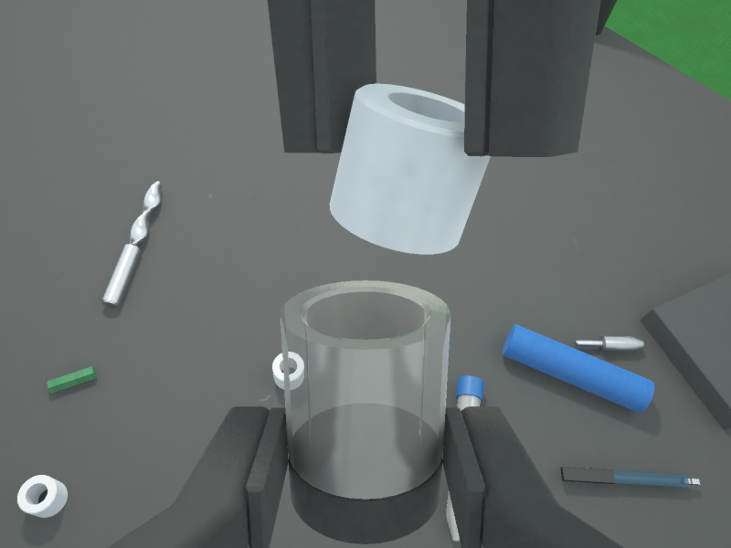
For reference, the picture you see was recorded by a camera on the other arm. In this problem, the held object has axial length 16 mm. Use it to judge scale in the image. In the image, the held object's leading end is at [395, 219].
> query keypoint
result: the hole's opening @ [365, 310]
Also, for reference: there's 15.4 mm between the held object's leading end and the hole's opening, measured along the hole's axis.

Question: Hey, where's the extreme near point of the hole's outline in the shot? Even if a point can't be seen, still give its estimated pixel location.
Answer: [363, 337]
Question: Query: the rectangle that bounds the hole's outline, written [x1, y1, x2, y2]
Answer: [304, 288, 426, 337]
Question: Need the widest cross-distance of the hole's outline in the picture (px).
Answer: 122
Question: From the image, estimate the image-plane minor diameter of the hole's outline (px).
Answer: 49
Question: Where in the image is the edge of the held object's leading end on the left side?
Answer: [329, 204]
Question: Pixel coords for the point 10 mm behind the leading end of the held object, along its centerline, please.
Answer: [415, 150]
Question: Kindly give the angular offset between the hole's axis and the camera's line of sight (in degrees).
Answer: 66
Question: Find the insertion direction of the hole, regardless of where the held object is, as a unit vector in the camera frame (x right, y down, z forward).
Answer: [0.00, 0.94, 0.34]
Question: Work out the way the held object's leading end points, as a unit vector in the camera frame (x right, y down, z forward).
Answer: [-0.24, 0.84, 0.49]
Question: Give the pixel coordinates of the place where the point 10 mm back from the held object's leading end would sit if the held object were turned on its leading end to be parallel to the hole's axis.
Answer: [396, 145]
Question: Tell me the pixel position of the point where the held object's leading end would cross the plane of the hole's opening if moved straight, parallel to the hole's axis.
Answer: [393, 321]
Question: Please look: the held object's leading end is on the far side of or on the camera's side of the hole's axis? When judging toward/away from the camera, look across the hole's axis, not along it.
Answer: Camera's side
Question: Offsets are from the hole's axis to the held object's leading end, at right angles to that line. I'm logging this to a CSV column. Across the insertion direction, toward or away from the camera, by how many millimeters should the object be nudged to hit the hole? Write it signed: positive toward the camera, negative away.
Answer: -4
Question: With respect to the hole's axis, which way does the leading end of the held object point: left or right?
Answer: Left
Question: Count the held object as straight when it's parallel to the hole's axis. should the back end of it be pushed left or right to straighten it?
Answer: left
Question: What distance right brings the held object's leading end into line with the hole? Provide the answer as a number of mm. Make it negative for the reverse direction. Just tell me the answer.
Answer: -4
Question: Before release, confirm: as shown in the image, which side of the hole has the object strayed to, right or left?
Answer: Right
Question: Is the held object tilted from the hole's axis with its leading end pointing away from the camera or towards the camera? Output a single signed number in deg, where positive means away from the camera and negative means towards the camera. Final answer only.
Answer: 10
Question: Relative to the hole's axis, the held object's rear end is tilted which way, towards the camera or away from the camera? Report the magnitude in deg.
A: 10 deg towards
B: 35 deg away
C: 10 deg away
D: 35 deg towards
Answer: A
